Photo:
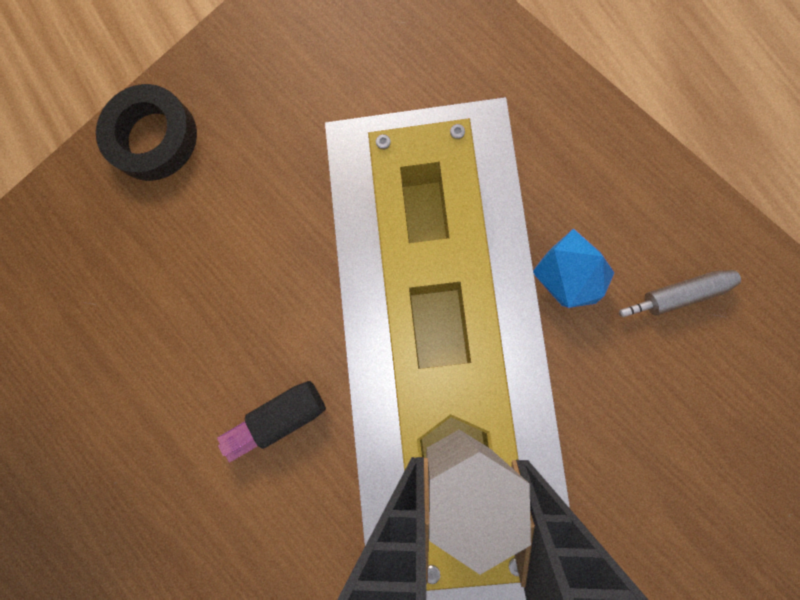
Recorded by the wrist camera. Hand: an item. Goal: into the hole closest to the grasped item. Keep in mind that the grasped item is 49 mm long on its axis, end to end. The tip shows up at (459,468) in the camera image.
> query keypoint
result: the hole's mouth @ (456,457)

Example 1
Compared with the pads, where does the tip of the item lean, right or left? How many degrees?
1 degree right

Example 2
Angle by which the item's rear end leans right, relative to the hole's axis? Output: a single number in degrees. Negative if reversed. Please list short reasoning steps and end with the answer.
Tip at (459,468)
30 mm back along its center line: (469,490)
If it were straight, that would be at (466,496)
The difference has a component of 3.0 px right
At about 4.24 px/mm, that's 3.0 / 4.24 = 0.7 mm
Its rear end leans asin(0.7 / 30) = 1° that way, so its tip points left
Answer: 1

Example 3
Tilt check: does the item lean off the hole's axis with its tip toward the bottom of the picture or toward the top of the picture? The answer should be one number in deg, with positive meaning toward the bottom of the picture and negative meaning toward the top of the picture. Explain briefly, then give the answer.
Tip at (459,468)
30 mm back along its center line: (469,490)
If it were straight, that would be at (466,496)
The difference has a component of 5.9 px toward the top of the picture
At about 4.41 px/mm, that's 5.9 / 4.41 = 1.3 mm
Its rear end leans asin(1.3 / 30) = 2° that way, so its tip points toward the bottom of the picture
Answer: 2

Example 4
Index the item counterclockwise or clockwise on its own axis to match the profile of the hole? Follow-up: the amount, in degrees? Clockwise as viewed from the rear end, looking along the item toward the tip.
8 degrees counterclockwise
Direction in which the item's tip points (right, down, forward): [0.04, 0.18, 0.98]

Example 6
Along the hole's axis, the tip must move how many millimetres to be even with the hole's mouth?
Can't tell exactly from nearly end-on: about 2 to 20 mm. A look from the side would settle it.
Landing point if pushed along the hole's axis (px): (456,457)
